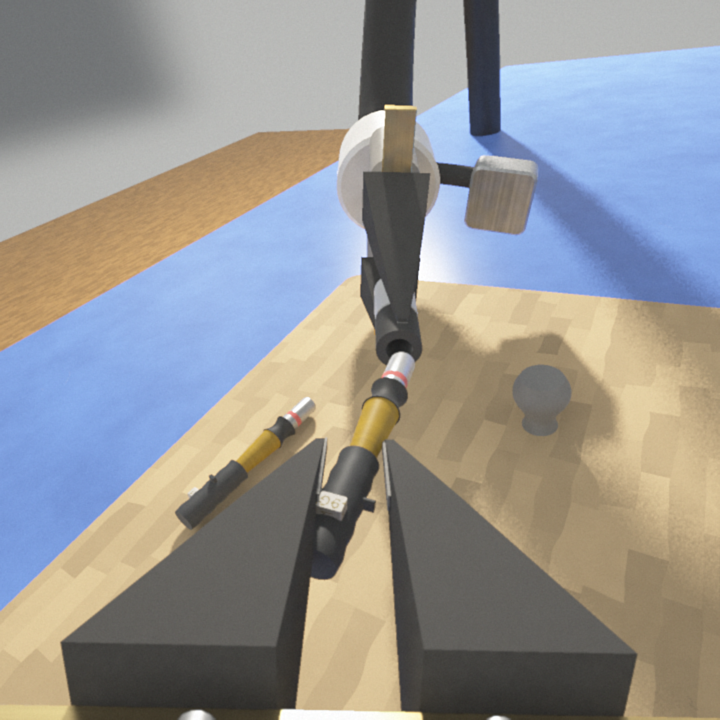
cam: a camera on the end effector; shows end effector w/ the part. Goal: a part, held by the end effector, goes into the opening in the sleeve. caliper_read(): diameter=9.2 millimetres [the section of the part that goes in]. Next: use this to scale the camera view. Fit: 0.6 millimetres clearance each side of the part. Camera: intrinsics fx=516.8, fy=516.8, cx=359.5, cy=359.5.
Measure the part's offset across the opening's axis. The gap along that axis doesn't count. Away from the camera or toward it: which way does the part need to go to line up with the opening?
away

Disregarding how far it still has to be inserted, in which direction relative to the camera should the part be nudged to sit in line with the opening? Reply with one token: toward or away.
away

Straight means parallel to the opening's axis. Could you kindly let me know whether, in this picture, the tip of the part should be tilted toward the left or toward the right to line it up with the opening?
The tip should be tilted toward the left.

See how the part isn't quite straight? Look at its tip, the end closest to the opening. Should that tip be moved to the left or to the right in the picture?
Left

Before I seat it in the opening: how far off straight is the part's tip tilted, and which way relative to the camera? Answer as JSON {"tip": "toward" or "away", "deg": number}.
{"tip": "away", "deg": 6}

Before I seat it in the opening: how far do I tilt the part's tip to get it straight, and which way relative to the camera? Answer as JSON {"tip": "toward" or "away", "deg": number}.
{"tip": "toward", "deg": 6}

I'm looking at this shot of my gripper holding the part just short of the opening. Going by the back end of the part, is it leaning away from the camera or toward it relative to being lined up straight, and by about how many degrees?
Toward the camera, 6°

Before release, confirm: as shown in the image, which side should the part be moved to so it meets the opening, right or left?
Left

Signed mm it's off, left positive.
-1 mm
